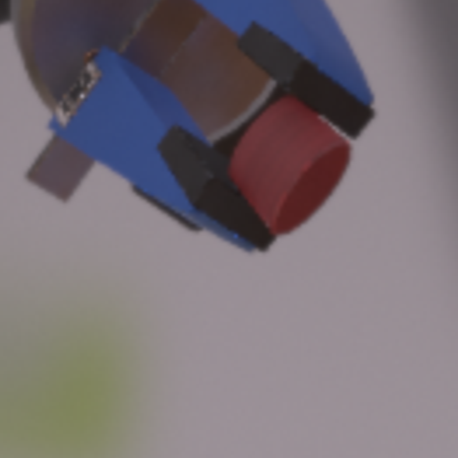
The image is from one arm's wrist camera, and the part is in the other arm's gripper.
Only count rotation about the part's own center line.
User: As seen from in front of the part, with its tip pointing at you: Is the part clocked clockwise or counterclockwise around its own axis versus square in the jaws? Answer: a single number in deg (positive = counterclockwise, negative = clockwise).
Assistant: 0
